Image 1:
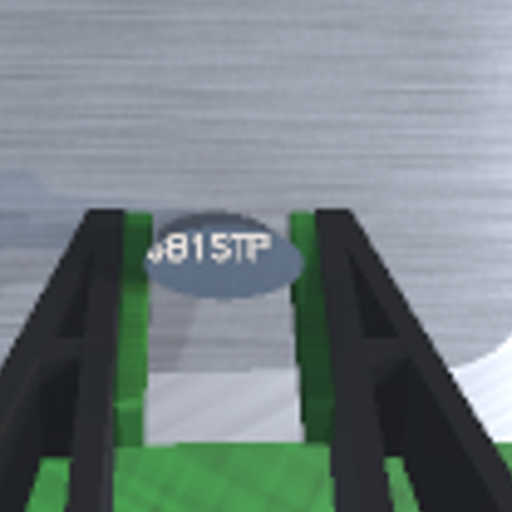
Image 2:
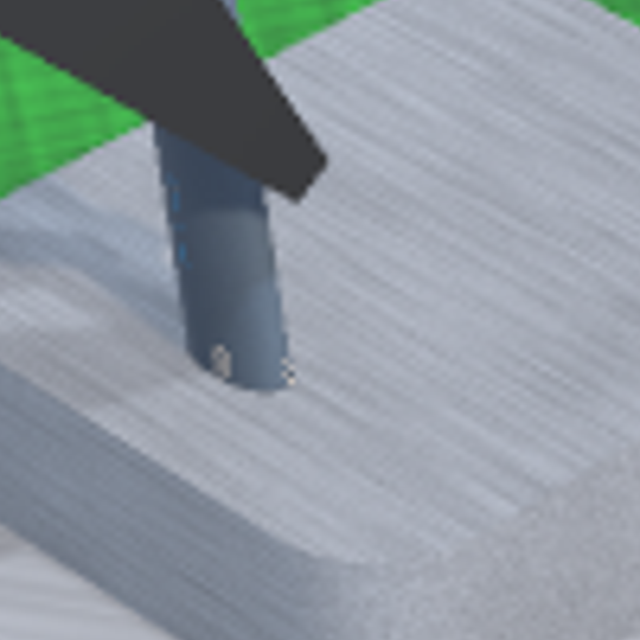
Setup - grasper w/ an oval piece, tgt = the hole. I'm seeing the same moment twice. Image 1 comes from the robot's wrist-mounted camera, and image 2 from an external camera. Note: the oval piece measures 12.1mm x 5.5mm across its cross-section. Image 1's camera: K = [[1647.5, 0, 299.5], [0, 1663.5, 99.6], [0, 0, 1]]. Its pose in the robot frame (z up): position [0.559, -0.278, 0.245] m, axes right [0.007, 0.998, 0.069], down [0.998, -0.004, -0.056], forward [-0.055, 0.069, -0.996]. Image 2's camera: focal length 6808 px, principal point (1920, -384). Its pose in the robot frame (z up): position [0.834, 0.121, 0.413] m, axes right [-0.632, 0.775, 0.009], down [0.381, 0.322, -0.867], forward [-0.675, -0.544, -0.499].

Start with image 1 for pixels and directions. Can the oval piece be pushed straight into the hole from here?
Yes. It's lined up and straight, so slide it straight in.
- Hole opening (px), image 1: (215, 240)
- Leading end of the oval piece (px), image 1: (216, 240)
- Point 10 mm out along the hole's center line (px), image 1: (217, 243)
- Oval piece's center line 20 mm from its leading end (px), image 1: (219, 249)
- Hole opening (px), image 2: (239, 360)
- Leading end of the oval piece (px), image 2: (239, 358)
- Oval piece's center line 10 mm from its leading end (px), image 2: (224, 260)
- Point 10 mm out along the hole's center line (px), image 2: (225, 261)
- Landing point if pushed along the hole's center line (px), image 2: (239, 360)
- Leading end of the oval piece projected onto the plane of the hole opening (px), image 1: (216, 240)
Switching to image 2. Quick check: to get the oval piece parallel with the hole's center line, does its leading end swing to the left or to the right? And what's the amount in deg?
Left, 0.6°
